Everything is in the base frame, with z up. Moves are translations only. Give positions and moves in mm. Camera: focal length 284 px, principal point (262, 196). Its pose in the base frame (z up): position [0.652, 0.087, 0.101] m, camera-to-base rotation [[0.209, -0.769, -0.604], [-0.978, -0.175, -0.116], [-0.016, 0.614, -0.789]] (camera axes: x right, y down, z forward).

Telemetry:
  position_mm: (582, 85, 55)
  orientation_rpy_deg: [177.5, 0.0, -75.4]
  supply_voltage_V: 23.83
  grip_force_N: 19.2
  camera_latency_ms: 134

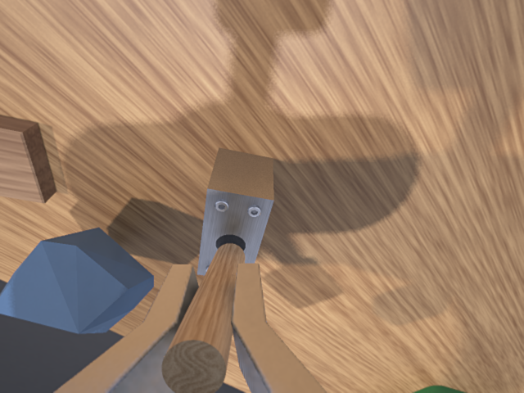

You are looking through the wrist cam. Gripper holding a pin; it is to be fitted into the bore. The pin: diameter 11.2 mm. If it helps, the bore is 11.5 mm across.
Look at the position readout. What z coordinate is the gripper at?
55 mm
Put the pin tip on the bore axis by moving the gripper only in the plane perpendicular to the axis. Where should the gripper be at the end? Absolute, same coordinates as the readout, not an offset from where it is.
(584, 86, 55)
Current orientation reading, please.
[177.5, 0.0, -75.4]
